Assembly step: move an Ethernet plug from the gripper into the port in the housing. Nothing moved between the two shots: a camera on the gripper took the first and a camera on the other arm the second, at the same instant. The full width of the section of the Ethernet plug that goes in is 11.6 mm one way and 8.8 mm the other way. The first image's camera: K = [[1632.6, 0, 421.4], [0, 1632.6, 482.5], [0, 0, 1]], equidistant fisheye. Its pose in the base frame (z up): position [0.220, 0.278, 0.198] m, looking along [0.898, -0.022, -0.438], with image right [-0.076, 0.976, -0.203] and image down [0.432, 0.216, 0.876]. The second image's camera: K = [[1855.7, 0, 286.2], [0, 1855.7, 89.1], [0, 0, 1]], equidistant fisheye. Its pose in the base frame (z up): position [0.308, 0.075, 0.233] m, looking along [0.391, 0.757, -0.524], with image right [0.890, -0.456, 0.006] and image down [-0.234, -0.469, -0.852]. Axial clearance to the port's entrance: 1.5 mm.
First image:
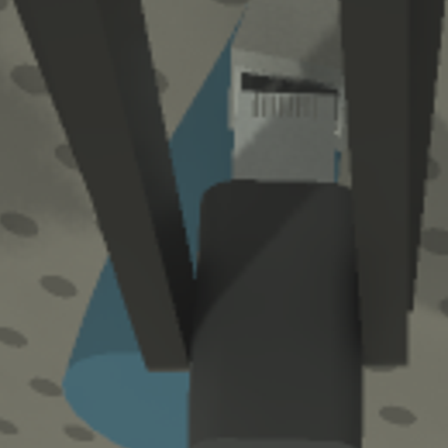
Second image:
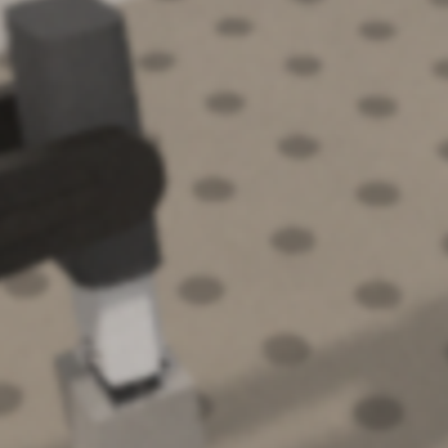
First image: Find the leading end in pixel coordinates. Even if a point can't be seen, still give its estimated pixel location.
(285, 109)
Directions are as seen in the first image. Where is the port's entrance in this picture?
(288, 101)
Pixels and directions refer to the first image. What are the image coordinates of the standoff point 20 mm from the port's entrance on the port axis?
(245, 223)
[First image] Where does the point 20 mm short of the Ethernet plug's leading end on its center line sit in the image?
(280, 245)
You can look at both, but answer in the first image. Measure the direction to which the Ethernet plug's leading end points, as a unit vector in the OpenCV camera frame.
[-0.02, -0.89, 0.45]
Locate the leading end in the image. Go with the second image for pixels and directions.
(120, 361)
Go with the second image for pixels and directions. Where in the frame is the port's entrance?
(122, 369)
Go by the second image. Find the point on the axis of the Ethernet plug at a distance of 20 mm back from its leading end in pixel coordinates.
(96, 222)
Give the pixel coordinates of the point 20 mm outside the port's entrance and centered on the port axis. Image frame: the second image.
(101, 251)
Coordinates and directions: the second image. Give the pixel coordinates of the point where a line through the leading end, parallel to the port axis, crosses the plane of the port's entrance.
(121, 370)
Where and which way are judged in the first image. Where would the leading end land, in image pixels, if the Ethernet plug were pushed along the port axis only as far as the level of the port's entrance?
(288, 100)
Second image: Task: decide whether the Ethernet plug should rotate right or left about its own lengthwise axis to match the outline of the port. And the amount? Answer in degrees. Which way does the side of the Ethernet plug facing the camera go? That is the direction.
0°
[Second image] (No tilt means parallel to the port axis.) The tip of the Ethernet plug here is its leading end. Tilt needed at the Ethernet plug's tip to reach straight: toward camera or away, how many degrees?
Away, 13°
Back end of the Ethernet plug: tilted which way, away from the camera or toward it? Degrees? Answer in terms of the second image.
Away from the camera, 13°
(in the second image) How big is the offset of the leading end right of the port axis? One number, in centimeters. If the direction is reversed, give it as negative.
-0.01
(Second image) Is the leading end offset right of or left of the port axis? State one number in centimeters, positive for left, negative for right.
0.01
